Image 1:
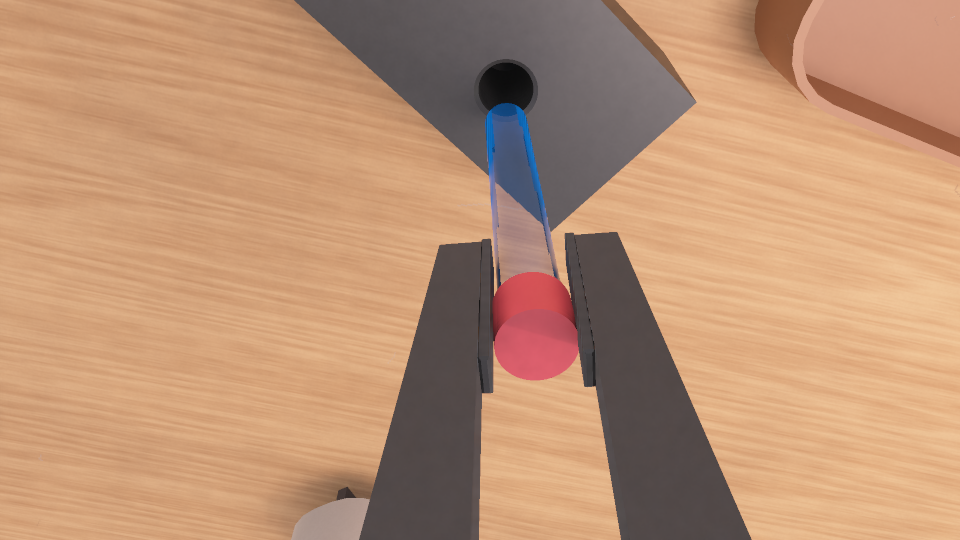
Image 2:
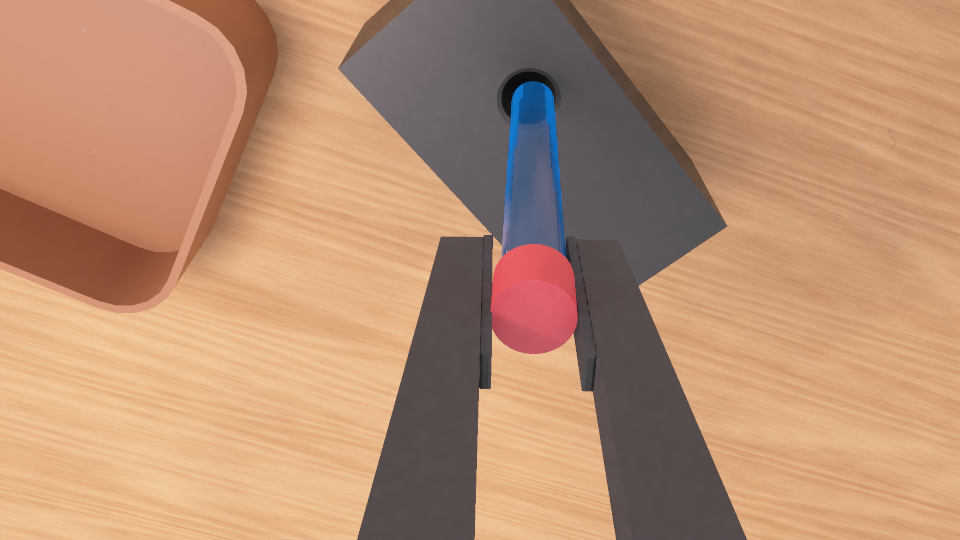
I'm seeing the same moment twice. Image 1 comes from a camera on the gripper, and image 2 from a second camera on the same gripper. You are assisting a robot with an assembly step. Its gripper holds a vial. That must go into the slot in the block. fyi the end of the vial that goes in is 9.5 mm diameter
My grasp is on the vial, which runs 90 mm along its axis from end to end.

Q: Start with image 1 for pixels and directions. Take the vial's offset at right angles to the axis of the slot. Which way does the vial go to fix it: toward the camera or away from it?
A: Toward the camera, 4 mm.
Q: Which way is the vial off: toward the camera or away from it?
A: Away from the camera, 4 mm.
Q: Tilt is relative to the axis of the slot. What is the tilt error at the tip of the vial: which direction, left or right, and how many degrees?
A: Left, 2°
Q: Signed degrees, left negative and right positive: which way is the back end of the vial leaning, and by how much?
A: +2°
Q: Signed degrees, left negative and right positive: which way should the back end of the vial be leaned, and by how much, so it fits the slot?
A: -2°
